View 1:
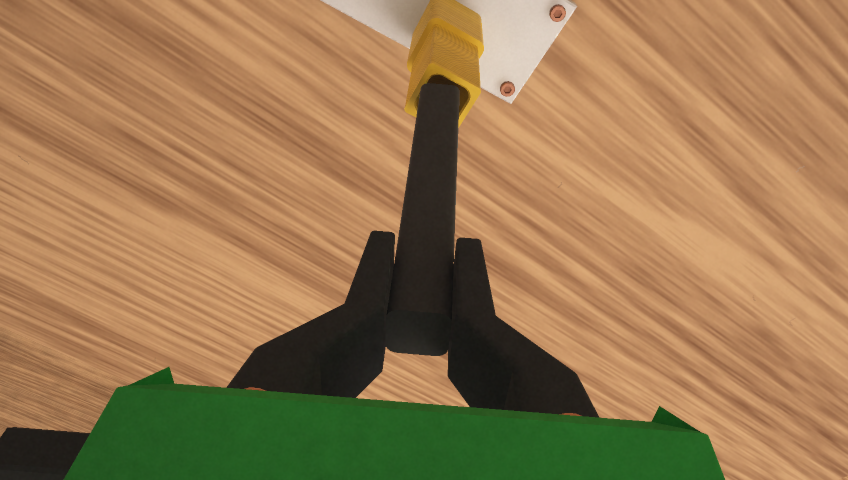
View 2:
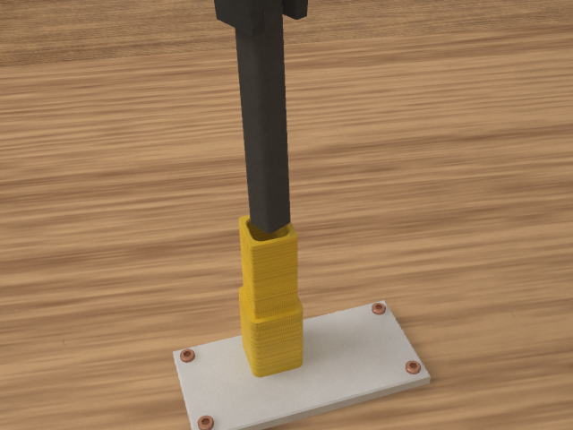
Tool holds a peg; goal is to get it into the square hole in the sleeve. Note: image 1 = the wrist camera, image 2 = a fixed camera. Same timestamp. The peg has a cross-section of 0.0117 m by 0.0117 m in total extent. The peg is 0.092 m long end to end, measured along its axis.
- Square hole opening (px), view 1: (442, 100)
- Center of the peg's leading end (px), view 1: (439, 102)
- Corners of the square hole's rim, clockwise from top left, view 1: (433, 71), (472, 92), (450, 127), (412, 108)
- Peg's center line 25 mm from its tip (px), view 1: (435, 145)
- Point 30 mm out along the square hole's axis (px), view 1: (439, 148)
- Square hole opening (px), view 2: (267, 226)
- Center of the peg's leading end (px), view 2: (270, 221)
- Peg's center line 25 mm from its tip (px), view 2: (266, 161)
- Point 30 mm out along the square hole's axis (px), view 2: (265, 157)
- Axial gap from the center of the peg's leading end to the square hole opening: 0.3 cm
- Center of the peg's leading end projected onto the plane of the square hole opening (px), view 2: (270, 226)
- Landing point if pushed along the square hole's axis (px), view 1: (439, 98)

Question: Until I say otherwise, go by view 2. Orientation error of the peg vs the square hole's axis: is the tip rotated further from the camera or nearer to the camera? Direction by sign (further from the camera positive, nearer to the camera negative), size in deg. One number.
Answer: -2

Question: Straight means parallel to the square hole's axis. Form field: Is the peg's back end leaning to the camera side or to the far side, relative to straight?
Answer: The back end leans 2° to the far side.

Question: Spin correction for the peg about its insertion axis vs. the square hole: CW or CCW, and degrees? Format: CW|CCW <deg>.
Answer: CW 25

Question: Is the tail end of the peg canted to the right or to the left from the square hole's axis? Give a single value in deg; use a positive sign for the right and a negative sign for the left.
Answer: -1

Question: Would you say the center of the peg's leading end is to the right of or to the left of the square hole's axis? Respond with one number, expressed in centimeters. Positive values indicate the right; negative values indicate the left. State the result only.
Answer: 0.1

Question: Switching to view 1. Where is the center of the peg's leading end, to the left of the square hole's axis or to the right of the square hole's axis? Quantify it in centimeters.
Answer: 0.1 cm left

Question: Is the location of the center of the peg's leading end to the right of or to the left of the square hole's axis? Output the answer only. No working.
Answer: Left

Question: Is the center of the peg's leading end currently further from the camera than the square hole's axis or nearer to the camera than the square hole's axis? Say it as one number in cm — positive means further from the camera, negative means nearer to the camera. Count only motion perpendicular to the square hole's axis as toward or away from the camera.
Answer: -0.1
